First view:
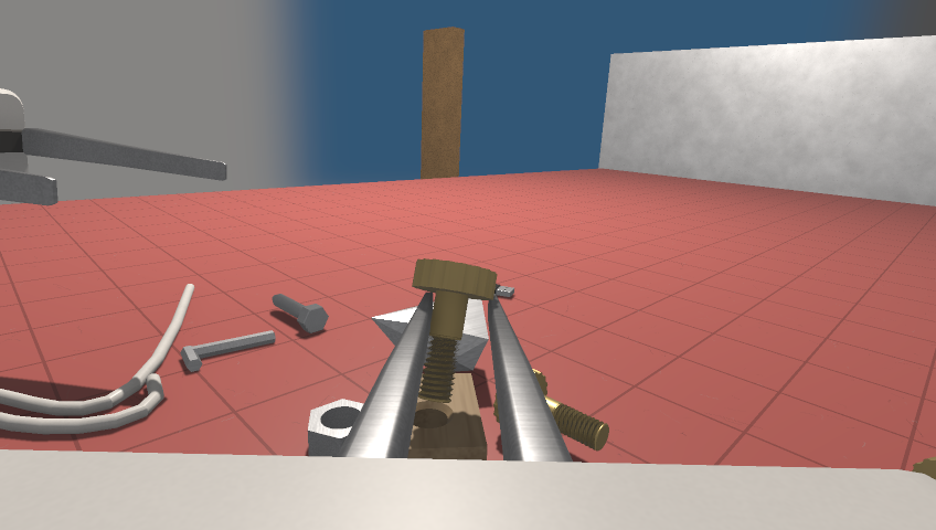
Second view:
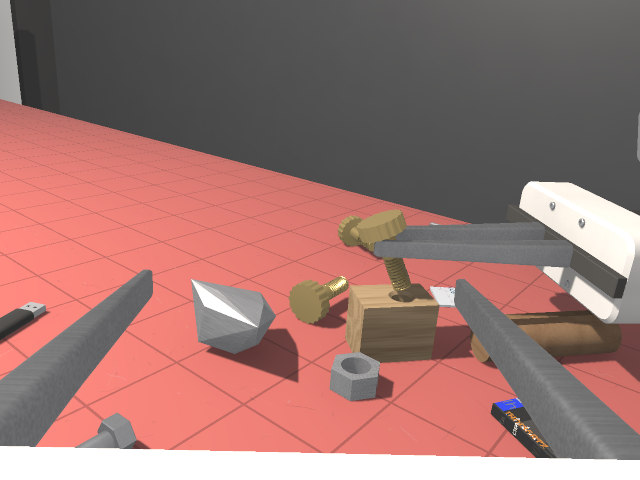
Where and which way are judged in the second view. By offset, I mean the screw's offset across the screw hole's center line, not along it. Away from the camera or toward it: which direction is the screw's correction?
Toward the camera.
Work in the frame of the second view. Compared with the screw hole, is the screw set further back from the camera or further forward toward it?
Further back
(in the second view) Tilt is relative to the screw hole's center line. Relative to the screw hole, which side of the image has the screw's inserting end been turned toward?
Right
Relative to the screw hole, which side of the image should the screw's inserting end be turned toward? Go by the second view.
Left
